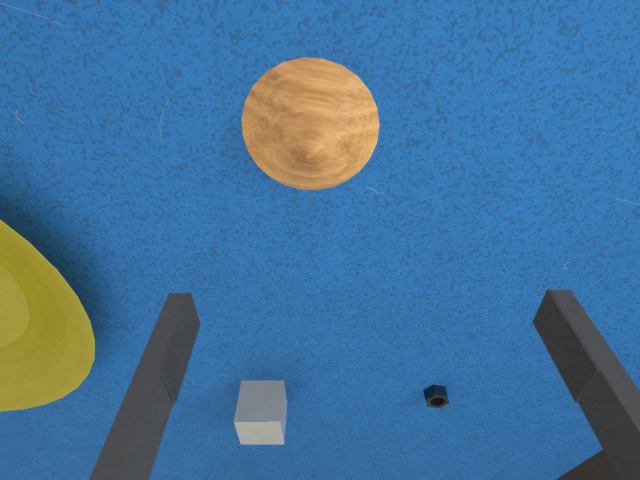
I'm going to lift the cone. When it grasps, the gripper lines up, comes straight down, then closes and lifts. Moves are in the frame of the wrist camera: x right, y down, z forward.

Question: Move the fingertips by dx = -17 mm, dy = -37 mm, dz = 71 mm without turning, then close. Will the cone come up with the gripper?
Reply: No
